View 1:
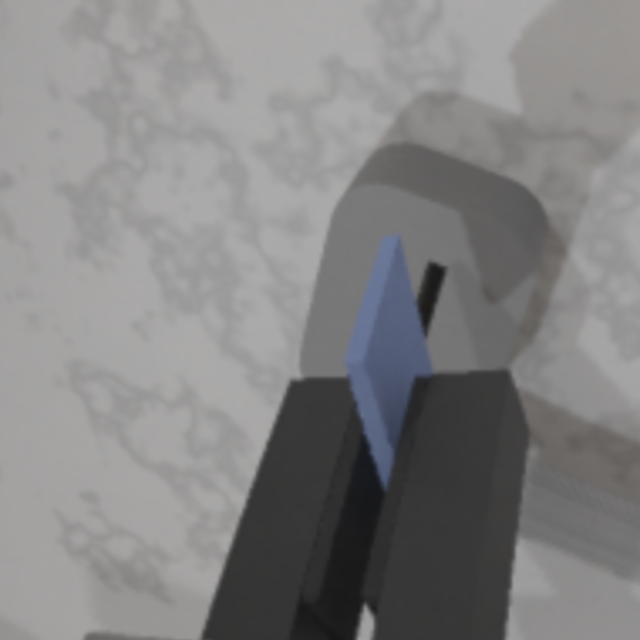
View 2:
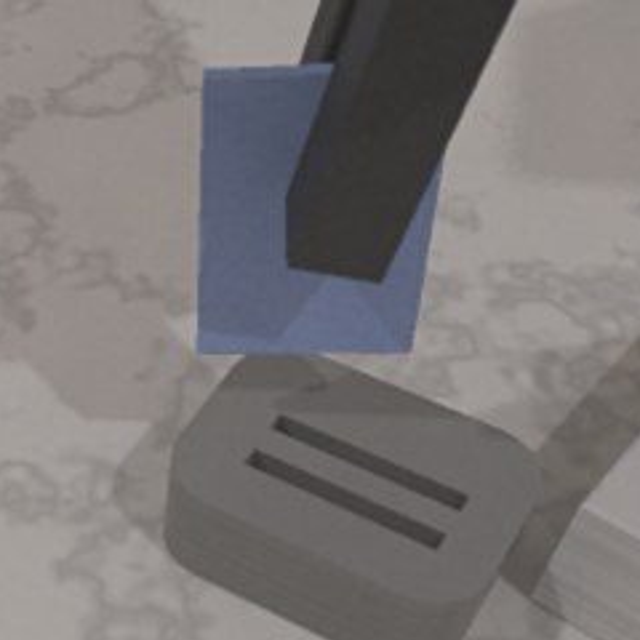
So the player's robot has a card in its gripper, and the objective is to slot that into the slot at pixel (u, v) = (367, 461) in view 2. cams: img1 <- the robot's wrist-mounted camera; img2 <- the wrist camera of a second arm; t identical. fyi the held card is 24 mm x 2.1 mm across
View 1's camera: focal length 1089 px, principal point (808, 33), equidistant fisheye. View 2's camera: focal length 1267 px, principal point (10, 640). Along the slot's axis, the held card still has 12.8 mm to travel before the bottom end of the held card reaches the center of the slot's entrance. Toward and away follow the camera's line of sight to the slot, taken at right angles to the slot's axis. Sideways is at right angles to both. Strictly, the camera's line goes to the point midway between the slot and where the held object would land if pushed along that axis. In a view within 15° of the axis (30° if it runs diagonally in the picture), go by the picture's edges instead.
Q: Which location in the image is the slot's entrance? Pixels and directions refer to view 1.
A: (417, 334)
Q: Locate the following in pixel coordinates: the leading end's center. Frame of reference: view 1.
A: (412, 322)
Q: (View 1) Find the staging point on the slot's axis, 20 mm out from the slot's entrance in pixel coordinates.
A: (382, 418)
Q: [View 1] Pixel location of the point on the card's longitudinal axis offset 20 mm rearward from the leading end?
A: (396, 402)
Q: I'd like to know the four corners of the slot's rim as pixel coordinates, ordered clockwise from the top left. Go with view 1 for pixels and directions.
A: (428, 260), (447, 267), (407, 402), (389, 395)
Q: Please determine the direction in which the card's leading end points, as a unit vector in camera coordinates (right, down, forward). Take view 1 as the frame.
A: [-0.24, -0.20, 0.95]
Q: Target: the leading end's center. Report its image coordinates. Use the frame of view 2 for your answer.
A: (302, 349)
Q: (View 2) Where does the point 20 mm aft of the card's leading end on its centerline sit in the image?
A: (317, 184)
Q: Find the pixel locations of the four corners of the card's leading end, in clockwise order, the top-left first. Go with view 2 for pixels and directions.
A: (196, 345), (409, 342), (411, 353), (196, 355)
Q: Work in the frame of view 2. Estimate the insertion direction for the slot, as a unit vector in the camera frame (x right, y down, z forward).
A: [0.03, 0.55, 0.83]
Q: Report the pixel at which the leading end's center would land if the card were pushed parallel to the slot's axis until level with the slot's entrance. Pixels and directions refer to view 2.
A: (285, 426)
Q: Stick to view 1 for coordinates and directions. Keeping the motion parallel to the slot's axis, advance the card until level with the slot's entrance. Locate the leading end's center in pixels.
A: (434, 272)
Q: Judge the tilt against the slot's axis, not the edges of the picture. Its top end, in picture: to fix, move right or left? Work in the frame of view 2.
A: right
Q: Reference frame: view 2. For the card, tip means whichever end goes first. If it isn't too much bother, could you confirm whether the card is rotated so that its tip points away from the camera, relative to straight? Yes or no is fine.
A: No
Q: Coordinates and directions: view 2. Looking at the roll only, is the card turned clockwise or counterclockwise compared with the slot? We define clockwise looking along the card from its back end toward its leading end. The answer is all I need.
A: Counterclockwise
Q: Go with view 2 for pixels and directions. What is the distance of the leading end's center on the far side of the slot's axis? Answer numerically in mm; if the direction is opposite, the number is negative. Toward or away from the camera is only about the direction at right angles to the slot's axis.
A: 2.7
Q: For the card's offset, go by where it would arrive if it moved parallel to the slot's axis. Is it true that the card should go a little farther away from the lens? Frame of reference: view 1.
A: Yes
